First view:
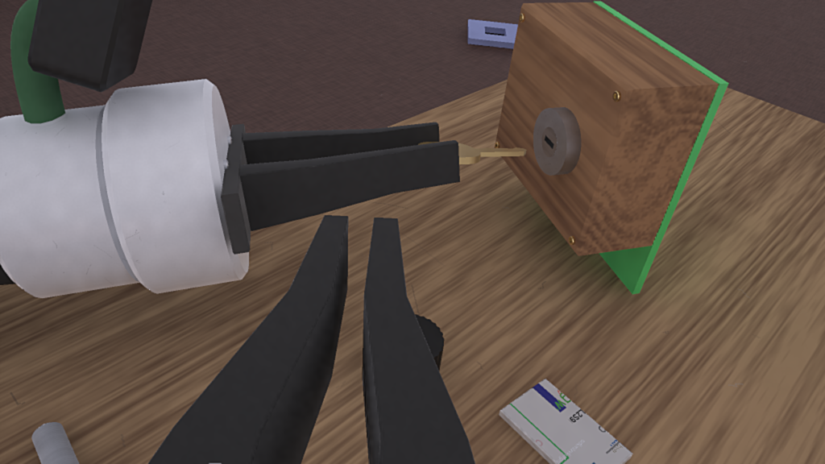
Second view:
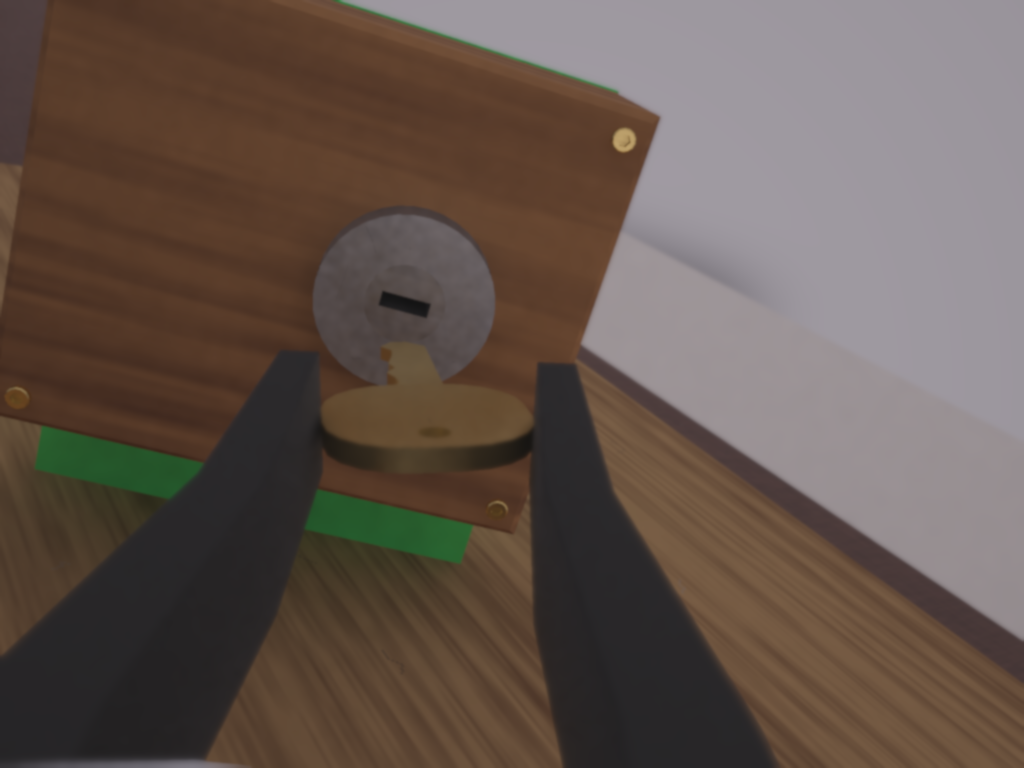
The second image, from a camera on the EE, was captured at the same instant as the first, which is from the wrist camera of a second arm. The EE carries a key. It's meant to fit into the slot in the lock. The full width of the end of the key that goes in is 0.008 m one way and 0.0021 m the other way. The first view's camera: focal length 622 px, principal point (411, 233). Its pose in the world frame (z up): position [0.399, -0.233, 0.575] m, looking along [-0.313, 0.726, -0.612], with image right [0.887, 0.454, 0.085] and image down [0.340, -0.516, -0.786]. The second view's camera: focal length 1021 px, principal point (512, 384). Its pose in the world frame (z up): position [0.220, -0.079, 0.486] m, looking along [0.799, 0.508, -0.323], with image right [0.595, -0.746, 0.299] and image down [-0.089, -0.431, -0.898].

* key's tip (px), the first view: (524, 151)
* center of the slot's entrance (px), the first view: (549, 142)
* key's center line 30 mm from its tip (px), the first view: (468, 152)
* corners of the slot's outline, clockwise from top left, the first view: (545, 135), (554, 144), (552, 149), (544, 140)
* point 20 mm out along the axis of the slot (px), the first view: (510, 145)
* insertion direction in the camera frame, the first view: [0.95, -0.12, 0.28]
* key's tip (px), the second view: (397, 348)
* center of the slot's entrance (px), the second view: (404, 304)
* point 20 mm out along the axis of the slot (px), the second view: (404, 342)
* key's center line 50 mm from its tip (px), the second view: (436, 451)
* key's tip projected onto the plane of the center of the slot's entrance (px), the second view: (398, 325)
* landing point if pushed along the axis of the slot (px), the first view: (547, 149)
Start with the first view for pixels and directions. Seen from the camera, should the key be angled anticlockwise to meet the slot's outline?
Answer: No
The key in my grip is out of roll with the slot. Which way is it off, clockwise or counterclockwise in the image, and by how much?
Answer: Counterclockwise, by 14.7°.
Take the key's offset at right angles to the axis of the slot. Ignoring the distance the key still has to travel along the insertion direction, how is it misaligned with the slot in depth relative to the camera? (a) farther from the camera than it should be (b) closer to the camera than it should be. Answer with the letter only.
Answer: a
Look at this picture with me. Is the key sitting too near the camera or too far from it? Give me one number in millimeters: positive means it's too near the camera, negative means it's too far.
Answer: -2.1 mm
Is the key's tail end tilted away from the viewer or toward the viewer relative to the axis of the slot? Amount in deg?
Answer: toward, 7.2°
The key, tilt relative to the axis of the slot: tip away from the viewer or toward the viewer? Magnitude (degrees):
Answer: away, 7.2°
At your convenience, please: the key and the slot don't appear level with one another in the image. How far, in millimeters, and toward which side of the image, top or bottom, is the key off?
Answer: Toward the bottom, 3.3 mm
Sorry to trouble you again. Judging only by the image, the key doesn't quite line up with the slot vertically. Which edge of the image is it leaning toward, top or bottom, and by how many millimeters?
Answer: Bottom, 3.3 mm
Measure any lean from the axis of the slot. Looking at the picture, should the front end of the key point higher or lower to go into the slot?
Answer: higher
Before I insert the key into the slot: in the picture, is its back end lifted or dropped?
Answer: Lifted
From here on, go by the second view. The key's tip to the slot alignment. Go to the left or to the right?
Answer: right
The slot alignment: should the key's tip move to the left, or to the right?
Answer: right
